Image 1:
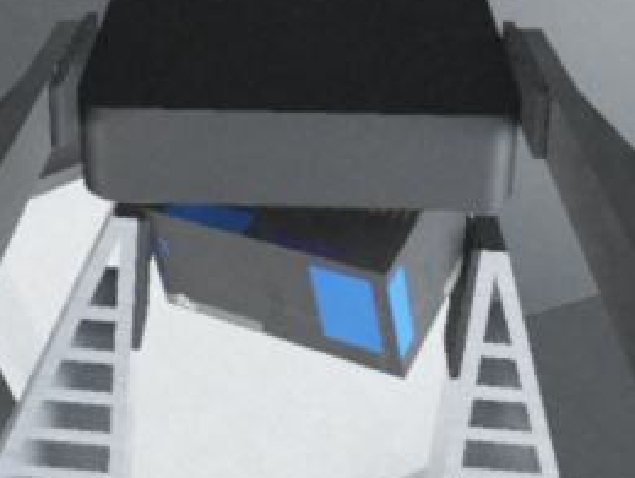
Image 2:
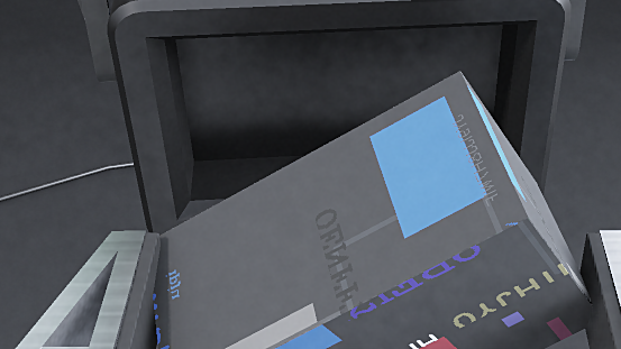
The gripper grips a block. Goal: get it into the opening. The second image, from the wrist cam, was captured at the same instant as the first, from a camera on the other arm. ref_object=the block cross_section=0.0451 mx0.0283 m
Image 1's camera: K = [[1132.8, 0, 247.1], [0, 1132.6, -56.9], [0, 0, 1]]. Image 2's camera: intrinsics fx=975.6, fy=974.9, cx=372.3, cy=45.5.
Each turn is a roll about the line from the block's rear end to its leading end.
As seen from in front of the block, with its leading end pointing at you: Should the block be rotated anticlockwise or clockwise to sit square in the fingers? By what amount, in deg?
27° anticlockwise

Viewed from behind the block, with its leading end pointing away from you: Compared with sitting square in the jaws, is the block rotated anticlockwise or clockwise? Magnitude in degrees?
27° anticlockwise

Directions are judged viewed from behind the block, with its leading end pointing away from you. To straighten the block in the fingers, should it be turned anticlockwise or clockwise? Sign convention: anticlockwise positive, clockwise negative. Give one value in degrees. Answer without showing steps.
-27
